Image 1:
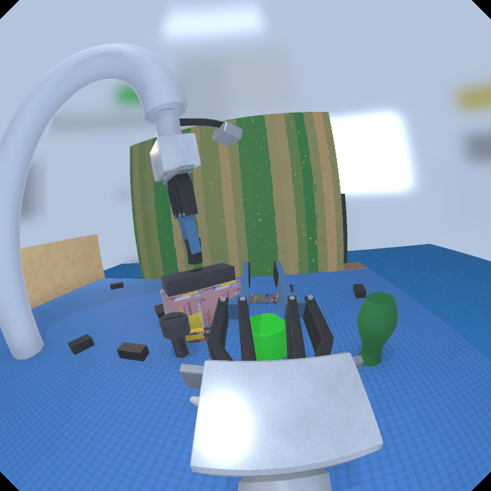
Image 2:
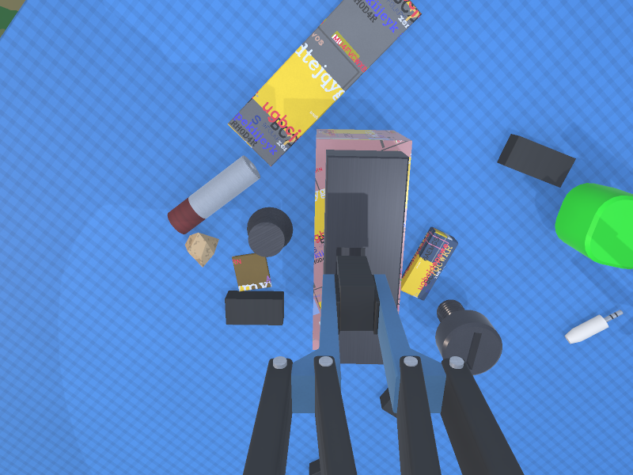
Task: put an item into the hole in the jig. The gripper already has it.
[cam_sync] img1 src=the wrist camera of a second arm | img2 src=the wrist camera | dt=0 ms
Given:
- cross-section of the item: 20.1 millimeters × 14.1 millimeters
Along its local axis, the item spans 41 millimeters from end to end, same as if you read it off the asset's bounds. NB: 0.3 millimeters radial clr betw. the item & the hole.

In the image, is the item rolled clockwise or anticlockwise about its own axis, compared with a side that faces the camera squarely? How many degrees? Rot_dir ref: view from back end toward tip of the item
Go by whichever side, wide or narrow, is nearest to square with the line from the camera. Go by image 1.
Unclear from this view: somewhere between 14° anticlockwise and 53° anticlockwise. I'd look again from closer, or from another side.

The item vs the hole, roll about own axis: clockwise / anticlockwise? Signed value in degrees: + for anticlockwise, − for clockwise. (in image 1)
1
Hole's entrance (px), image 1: (196, 270)
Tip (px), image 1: (195, 263)
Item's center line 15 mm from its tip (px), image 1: (194, 254)
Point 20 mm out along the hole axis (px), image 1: (194, 258)
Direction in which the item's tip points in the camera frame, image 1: [0.06, 0.99, 0.12]
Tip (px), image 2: (351, 275)
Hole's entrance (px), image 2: (350, 266)
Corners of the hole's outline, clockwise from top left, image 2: (336, 247), (365, 247), (363, 285), (335, 284)
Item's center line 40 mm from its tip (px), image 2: (357, 308)
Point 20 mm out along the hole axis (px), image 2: (352, 281)
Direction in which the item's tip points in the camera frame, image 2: [0.01, -0.26, 0.96]
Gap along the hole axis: 12.0 mm
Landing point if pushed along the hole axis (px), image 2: (349, 266)
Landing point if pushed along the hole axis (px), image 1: (196, 270)

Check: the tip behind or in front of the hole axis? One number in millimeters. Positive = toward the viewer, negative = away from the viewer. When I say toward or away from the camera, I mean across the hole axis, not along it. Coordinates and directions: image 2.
0.2

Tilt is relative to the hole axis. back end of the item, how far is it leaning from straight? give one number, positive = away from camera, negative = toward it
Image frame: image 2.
-2°

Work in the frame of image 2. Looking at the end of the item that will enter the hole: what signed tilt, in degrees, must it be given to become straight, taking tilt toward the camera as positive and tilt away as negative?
2°
